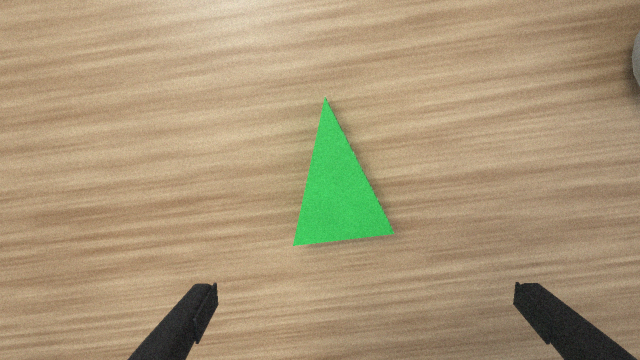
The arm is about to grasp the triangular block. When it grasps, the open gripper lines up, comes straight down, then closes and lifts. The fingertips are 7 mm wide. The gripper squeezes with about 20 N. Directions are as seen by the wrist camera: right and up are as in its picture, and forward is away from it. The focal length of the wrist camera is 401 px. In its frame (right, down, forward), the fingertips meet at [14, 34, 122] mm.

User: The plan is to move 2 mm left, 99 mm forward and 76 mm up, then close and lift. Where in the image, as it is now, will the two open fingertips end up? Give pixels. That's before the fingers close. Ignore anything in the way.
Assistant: [259, 106] and [422, 104]

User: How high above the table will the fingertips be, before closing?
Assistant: 7 mm

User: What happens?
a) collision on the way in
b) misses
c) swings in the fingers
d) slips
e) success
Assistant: e

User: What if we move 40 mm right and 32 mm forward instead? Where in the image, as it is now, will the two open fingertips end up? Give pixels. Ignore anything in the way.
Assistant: [343, 270] and [579, 269]

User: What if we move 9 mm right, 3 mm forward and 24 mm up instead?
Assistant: [247, 213] and [537, 211]
